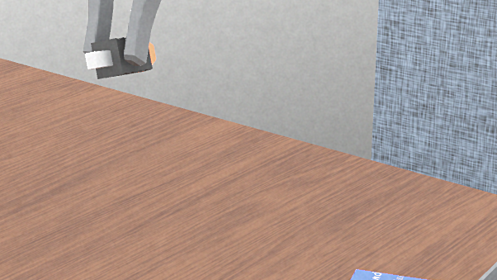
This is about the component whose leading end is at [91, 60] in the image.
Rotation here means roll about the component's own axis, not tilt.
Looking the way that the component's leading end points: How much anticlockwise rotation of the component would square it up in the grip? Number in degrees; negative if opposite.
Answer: 15
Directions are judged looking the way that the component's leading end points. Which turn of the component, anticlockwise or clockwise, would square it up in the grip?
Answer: anticlockwise
